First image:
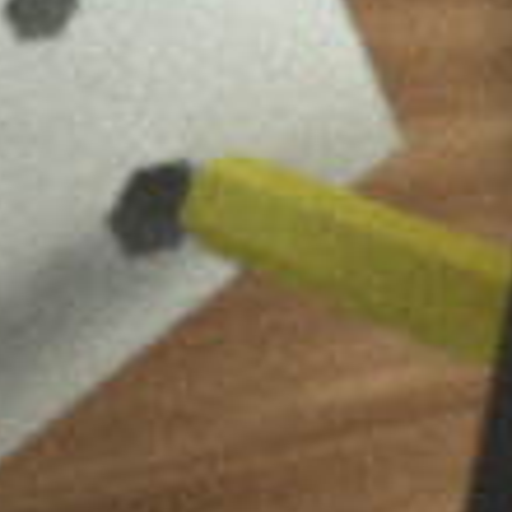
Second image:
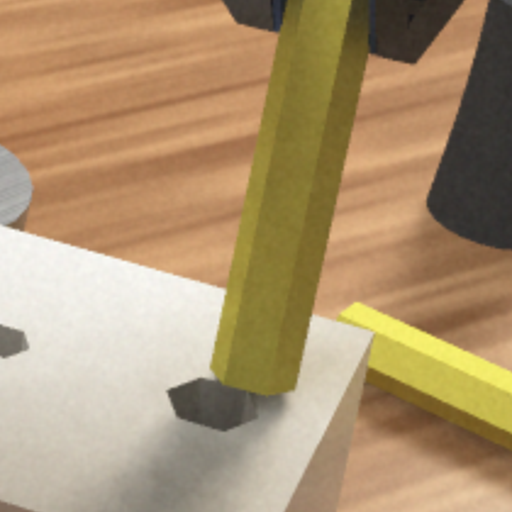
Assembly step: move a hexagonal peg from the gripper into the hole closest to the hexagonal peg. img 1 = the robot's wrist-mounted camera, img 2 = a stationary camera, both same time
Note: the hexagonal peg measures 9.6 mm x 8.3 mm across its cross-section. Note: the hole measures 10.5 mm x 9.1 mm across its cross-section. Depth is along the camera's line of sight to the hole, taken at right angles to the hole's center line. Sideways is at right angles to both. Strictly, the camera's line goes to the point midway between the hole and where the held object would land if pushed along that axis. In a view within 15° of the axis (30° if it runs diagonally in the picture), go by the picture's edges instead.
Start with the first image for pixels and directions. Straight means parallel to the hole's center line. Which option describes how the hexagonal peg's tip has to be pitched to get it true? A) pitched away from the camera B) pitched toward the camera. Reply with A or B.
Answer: A
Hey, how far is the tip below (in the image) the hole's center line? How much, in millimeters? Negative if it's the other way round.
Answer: -4.3
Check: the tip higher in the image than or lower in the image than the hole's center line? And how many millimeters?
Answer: 4.3 mm higher
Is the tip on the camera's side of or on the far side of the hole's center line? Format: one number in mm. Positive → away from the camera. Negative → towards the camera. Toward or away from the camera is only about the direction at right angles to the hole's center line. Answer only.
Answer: 4.1
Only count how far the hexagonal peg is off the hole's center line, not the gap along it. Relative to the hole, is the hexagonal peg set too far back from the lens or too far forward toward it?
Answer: Too far back from the lens, 4.1 mm.
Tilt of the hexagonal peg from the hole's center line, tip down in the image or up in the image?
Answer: Down
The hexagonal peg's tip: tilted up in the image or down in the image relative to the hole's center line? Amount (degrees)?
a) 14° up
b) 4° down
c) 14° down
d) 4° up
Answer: c
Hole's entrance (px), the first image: [156, 209]
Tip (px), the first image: [220, 201]
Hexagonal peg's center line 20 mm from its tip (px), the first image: [381, 265]
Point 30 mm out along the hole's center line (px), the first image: [343, 376]
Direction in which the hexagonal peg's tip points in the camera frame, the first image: [-0.76, -0.28, 0.59]
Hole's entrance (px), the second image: [212, 404]
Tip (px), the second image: [252, 379]
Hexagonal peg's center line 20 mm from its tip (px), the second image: [289, 206]
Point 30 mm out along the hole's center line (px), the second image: [256, 161]
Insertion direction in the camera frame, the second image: [-0.08, 0.87, 0.49]
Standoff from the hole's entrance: 1.2 mm
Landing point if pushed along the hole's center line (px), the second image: [250, 388]
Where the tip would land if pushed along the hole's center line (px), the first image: [213, 195]
